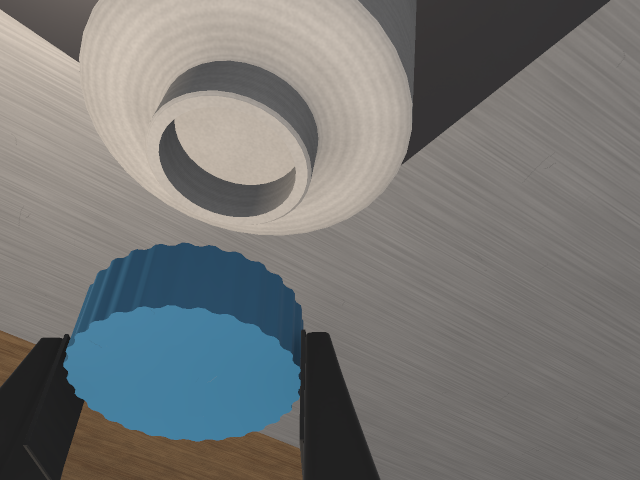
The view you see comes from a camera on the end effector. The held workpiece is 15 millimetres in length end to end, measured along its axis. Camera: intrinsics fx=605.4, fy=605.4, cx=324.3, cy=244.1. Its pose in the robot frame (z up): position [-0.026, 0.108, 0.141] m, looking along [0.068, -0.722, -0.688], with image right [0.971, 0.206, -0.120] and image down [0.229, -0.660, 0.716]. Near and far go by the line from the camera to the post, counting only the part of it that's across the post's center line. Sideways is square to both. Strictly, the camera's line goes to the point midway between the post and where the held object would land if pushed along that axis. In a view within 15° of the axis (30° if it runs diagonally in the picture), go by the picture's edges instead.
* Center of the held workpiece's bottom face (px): [196, 320]
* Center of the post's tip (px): [227, 166]
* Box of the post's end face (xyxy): [147, 96, 307, 224]
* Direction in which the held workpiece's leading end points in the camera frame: [-0.01, -0.69, 0.73]
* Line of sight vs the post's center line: 42°
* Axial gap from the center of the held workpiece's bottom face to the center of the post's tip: 32 mm
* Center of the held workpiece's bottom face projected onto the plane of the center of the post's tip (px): [231, 217]
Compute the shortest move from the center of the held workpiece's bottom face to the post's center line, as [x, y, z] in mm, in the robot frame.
[-2.4, 15.9, 0.0]
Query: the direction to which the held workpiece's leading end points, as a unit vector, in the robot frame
[-0.12, -0.08, -0.99]
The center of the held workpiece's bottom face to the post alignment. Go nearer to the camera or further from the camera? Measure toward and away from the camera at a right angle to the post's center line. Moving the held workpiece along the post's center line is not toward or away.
Nearer
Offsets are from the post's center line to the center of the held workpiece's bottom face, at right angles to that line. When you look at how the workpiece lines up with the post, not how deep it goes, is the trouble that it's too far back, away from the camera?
Yes
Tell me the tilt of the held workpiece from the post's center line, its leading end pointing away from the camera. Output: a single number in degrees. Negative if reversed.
5
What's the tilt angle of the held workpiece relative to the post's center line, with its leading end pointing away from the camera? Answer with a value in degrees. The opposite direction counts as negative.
5
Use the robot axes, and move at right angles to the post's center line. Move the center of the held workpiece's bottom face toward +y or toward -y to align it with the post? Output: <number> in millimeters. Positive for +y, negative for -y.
16
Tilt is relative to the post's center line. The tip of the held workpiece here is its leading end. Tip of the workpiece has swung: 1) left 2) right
1
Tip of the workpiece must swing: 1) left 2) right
2
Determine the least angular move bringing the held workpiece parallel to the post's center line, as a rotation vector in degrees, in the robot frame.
[4, -7, 0]
